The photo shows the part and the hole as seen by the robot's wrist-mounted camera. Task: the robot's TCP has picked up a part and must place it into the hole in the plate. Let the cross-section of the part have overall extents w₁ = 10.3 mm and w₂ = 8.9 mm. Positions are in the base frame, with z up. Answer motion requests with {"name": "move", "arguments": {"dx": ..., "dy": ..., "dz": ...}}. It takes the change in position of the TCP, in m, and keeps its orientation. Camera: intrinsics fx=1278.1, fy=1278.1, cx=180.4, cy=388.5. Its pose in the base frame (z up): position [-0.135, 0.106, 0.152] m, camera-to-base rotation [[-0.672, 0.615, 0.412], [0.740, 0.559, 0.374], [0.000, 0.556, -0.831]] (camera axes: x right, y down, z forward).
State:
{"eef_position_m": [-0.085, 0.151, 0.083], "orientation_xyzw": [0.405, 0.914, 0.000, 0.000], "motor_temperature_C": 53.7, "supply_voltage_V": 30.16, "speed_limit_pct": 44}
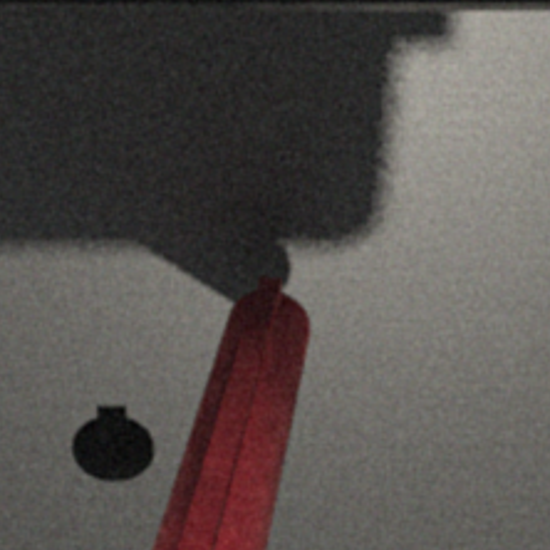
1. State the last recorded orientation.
[0.405, 0.914, 0.000, 0.000]

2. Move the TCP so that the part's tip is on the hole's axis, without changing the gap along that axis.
{"name": "move", "arguments": {"dx": 0.028, "dy": 0.002, "dz": 0.000}}

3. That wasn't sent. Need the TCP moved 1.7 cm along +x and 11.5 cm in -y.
{"name": "move", "arguments": {"dx": 0.017, "dy": -0.115, "dz": 0.000}}
